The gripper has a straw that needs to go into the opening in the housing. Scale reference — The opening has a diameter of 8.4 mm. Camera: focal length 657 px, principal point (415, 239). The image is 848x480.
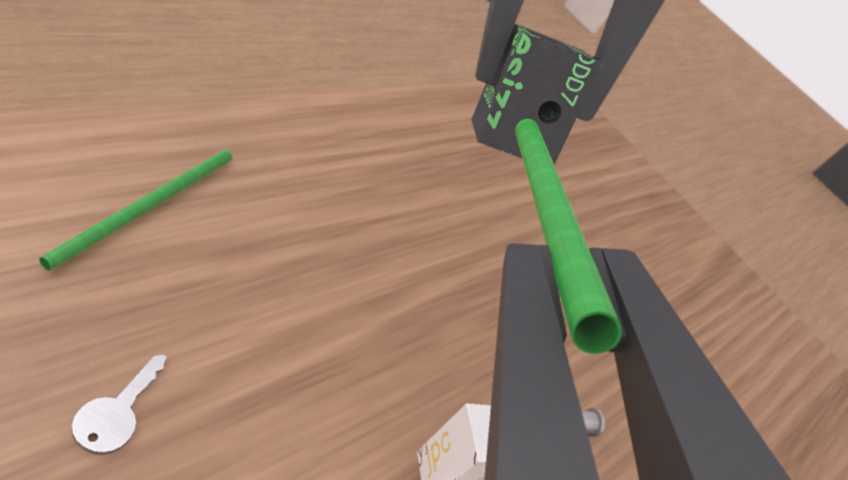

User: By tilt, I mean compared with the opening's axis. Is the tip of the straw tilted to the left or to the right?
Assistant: The tip is tilted to the right.
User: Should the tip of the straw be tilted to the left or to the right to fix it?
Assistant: The tip should be tilted to the left.
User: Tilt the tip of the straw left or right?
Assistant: Left
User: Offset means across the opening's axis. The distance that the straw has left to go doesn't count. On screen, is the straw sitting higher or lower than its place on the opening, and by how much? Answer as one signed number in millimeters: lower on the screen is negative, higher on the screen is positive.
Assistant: -1.1 mm
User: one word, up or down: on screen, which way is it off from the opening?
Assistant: down
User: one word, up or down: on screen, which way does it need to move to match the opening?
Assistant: up
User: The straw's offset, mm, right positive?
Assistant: -11.2 mm
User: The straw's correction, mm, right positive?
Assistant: 11.2 mm
